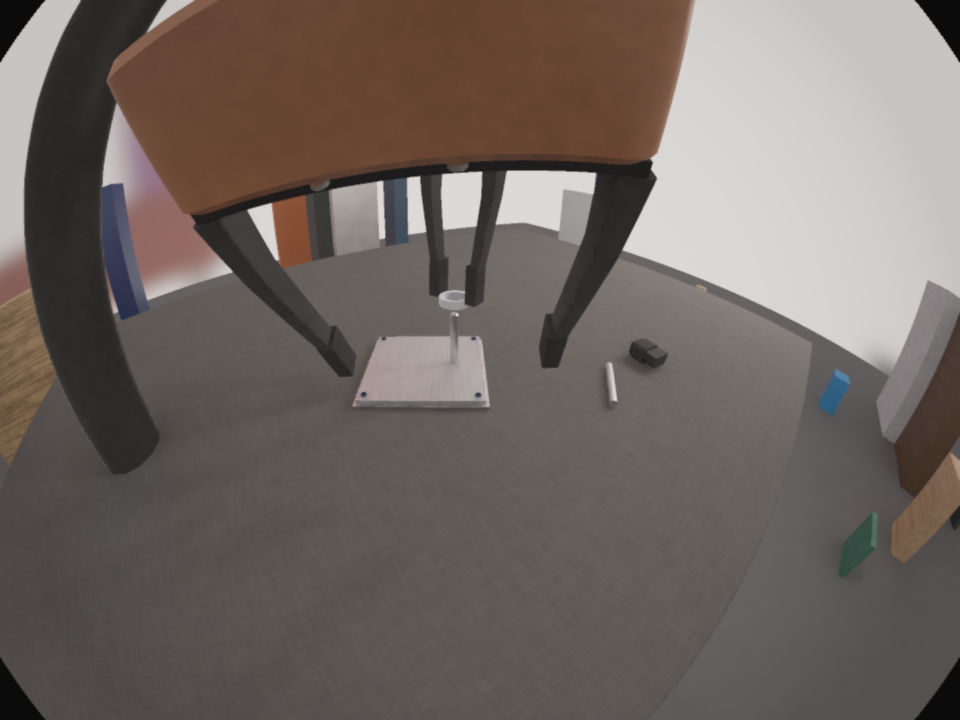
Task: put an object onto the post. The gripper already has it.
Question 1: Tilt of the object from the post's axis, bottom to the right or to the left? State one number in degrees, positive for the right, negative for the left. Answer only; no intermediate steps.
0
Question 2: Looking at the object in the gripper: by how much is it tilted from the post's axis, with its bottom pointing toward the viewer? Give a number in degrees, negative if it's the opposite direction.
0
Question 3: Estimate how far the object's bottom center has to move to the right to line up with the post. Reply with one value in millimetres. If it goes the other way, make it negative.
-0.6
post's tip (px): (454, 313)
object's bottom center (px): (454, 303)
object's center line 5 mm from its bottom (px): (454, 297)
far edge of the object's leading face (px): (454, 298)
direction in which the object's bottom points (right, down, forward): [-0.04, 0.85, 0.52]
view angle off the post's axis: 66 degrees
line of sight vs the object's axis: 67 degrees
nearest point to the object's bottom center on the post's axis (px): (454, 304)
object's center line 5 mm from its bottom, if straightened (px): (454, 297)
